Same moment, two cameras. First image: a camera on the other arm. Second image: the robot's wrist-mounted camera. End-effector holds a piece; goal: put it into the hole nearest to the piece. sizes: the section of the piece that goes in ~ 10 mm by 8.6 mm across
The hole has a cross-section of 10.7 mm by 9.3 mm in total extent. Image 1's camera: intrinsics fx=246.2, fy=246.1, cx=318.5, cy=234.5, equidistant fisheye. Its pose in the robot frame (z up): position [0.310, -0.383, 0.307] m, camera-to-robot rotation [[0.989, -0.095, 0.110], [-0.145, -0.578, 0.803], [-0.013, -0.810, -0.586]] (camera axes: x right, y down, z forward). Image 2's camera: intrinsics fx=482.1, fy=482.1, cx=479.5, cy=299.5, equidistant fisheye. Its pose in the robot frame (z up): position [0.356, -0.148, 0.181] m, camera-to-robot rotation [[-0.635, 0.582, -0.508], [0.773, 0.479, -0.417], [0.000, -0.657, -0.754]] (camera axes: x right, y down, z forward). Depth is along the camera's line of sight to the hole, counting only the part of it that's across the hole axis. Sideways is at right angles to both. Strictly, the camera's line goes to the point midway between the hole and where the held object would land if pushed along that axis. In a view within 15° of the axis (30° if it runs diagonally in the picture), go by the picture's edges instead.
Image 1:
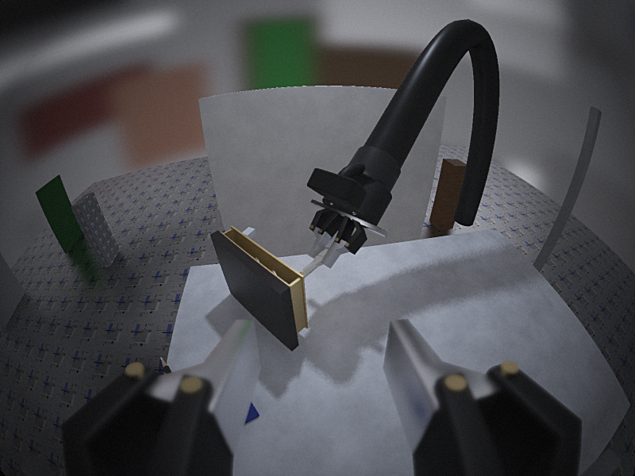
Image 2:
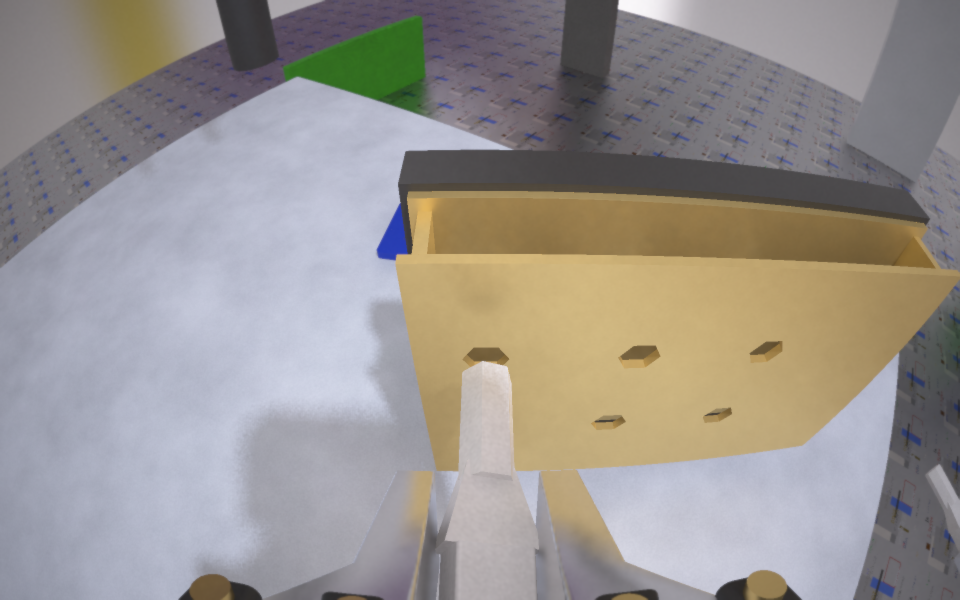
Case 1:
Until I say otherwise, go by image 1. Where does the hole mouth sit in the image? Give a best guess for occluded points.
(295, 287)
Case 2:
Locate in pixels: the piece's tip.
(301, 274)
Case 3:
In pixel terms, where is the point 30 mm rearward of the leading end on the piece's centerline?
(319, 260)
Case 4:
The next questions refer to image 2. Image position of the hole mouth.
(485, 359)
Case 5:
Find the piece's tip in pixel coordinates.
(487, 375)
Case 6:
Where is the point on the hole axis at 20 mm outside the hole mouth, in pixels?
(486, 440)
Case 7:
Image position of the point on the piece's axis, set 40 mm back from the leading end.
(486, 586)
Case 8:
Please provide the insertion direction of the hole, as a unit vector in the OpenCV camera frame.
[0.00, -0.75, 0.66]
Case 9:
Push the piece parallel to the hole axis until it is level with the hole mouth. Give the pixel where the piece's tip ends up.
(486, 327)
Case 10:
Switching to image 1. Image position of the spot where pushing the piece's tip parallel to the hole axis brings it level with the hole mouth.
(294, 280)
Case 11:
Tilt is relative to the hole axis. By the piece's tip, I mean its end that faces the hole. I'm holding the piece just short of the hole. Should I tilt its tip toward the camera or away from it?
Toward the camera.
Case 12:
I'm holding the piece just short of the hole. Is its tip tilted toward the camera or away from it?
Away from the camera.
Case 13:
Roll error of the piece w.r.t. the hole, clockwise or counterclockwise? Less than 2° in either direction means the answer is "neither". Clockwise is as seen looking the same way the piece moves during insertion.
clockwise
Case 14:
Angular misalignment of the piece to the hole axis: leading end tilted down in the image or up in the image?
down
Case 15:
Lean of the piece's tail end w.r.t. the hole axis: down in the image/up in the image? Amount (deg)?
up, 2°
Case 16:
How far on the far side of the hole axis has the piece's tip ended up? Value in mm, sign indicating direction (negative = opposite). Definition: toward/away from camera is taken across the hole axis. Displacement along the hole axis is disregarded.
-9.5
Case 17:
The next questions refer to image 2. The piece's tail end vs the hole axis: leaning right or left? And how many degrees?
0°
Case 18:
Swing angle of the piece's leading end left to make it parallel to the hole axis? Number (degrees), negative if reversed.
0
